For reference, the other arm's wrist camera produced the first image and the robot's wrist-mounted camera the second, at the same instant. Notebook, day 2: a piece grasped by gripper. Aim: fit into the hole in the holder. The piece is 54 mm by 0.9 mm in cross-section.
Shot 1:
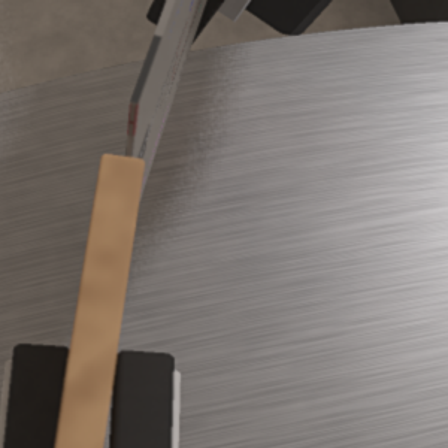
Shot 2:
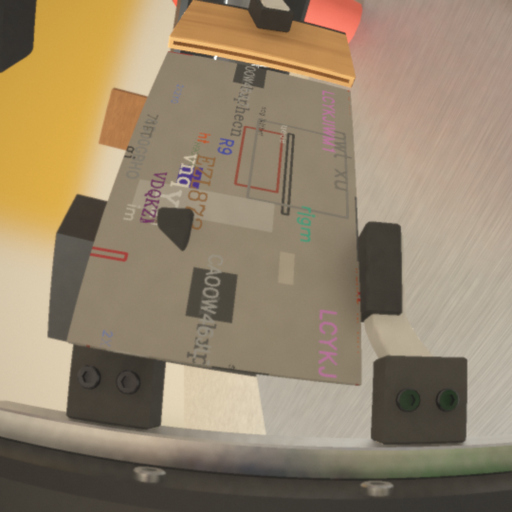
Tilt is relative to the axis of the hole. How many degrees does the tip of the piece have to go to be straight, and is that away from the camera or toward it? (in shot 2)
9°, away from the camera

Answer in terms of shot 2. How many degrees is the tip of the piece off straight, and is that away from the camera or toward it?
9°, toward the camera

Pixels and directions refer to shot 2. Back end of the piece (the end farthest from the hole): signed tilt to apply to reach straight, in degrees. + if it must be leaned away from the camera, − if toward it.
-9°

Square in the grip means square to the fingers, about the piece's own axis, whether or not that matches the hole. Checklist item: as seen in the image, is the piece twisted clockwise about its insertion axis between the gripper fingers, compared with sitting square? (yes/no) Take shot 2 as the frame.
Yes

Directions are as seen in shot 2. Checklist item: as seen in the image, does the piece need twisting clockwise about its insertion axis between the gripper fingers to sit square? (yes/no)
No
